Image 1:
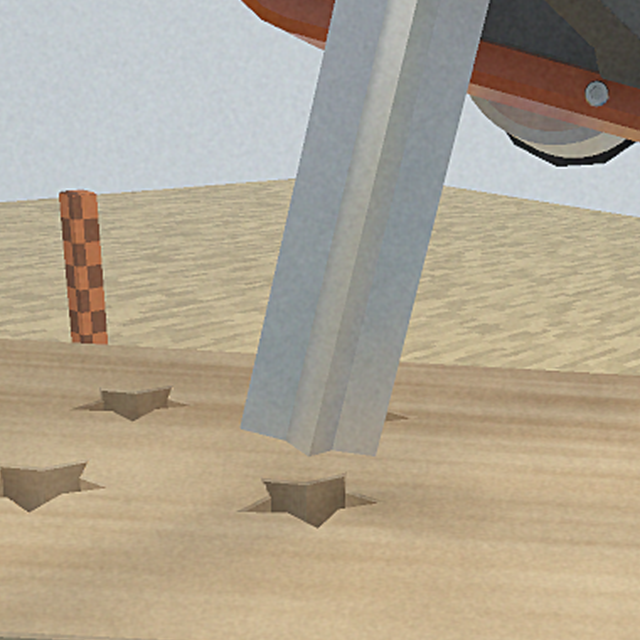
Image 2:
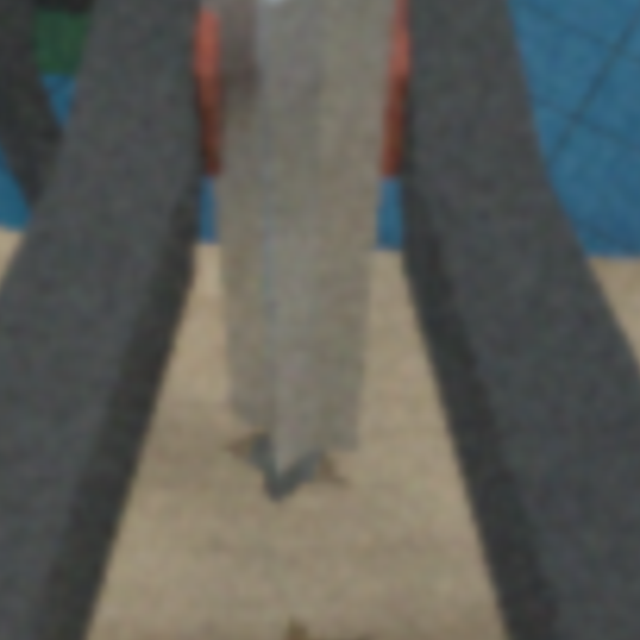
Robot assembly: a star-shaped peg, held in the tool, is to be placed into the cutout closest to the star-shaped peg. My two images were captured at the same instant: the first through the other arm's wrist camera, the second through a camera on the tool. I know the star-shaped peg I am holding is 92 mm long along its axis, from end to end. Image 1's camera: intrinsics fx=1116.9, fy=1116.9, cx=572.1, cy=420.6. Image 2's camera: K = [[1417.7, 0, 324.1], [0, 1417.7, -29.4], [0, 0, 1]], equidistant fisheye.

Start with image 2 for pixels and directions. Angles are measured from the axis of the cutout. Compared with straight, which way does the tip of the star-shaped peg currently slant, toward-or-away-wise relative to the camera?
Away from the camera

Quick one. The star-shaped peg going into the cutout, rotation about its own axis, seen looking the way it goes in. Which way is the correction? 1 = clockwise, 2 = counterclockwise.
2

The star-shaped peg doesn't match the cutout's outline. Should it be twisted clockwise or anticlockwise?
anticlockwise
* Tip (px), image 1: (308, 437)
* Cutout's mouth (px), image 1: (309, 497)
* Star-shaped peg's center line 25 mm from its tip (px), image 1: (352, 253)
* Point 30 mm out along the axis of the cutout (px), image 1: (306, 279)
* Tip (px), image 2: (300, 416)
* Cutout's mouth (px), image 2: (287, 451)
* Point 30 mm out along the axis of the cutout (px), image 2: (334, 322)
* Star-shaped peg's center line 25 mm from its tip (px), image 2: (301, 326)
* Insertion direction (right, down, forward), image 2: [-0.21, 0.78, 0.59]
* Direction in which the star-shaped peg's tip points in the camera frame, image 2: [-0.02, 0.70, 0.72]
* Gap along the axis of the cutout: 8.7 mm
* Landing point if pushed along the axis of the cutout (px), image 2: (287, 451)
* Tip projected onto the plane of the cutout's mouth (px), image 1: (309, 497)
